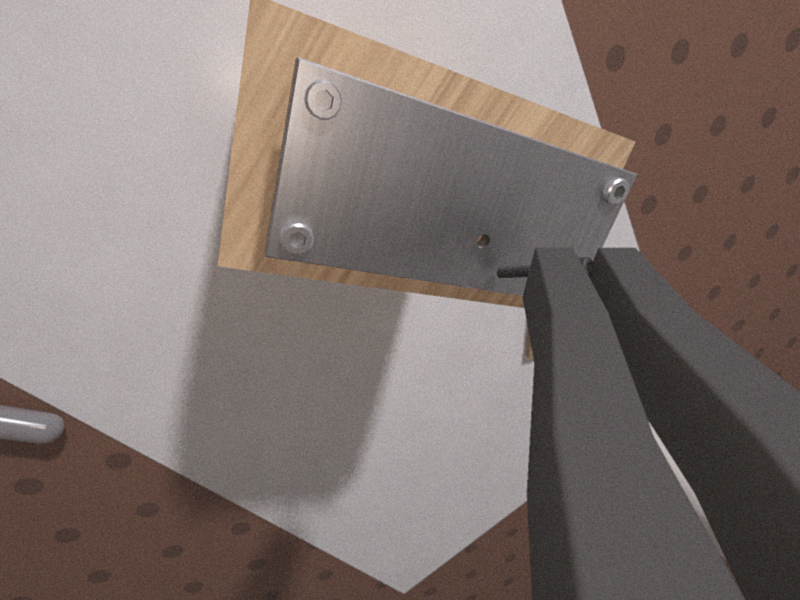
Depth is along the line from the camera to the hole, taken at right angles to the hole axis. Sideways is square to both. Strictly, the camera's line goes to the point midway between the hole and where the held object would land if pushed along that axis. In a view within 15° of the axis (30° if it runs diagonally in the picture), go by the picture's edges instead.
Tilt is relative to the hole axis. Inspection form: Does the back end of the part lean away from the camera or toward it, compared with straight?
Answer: The back end leans 9° away from the camera.
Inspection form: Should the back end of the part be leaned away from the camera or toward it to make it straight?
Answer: The back end should be leaned 9° toward the camera.
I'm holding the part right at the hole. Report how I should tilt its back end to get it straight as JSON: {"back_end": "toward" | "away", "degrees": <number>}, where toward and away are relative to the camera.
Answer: {"back_end": "toward", "degrees": 9}
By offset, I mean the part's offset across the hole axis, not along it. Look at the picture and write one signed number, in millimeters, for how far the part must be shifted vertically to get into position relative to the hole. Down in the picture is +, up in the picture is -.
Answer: -4.0 mm
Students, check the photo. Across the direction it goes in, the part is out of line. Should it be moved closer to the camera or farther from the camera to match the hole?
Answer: Closer
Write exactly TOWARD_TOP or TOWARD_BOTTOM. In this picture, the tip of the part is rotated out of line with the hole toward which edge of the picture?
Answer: TOWARD_BOTTOM
